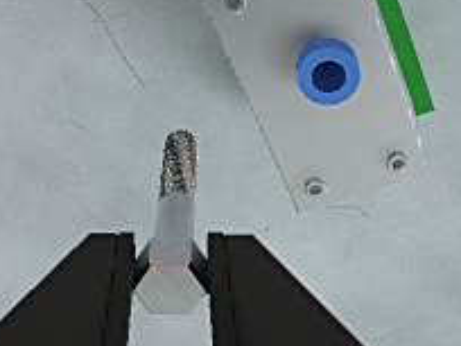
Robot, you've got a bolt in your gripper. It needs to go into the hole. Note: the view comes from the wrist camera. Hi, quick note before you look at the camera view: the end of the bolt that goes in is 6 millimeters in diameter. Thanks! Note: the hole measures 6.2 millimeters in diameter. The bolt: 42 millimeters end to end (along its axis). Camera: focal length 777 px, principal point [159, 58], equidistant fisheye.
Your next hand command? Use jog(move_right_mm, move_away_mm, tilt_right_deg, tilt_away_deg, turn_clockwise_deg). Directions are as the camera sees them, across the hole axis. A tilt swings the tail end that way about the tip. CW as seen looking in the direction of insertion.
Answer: jog(24.9, -12.8, -5, 4, 0)

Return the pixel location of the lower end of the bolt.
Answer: [181, 143]

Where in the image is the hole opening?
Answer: [328, 77]

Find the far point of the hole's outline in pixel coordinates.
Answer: [326, 92]

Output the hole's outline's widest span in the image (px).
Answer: 35

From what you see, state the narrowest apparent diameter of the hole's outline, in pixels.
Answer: 32

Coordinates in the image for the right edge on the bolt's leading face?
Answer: [197, 144]

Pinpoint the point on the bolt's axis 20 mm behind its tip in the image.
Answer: [176, 203]

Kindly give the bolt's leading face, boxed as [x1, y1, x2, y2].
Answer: [165, 129, 197, 157]

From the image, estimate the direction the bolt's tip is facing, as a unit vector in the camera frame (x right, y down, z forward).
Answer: [0.06, -0.37, 0.93]

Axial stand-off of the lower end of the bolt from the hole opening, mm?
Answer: 6 mm

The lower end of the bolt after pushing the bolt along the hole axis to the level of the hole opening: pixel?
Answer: [185, 127]
